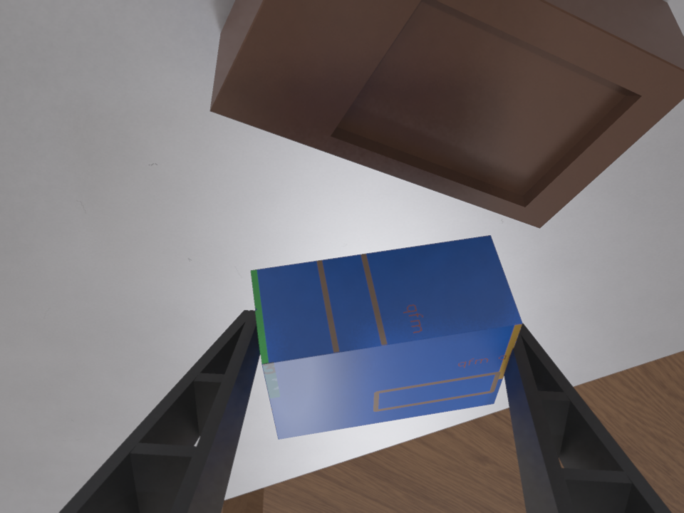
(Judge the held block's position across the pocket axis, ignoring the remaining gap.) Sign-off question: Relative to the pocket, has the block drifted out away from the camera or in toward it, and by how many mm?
Out away from the camera, 31.9 mm
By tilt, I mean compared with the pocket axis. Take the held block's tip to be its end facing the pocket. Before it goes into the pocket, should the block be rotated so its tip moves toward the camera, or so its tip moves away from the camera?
It should be rotated so its tip moves away from the camera.
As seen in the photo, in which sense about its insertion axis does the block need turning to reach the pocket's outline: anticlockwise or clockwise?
clockwise
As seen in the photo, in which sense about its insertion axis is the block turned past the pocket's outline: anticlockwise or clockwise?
anticlockwise
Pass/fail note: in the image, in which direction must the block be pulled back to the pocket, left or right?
Right
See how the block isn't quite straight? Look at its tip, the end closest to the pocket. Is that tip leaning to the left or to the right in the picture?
Left
